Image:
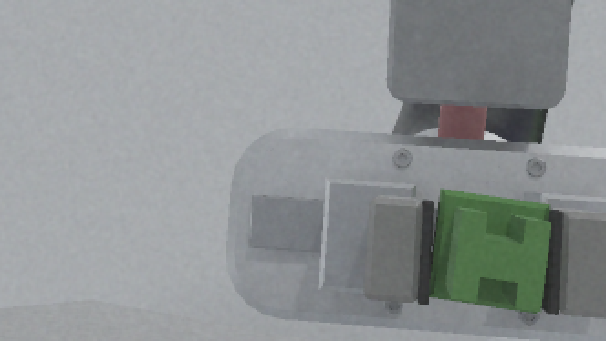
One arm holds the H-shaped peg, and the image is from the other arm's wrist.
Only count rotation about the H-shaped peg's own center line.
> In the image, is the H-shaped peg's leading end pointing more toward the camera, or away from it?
toward
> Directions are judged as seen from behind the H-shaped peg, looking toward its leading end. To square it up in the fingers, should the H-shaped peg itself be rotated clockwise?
yes
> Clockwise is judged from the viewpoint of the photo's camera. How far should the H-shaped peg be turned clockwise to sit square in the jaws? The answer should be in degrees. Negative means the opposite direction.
-4
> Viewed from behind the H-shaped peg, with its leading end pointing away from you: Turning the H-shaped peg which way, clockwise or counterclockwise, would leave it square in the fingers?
clockwise
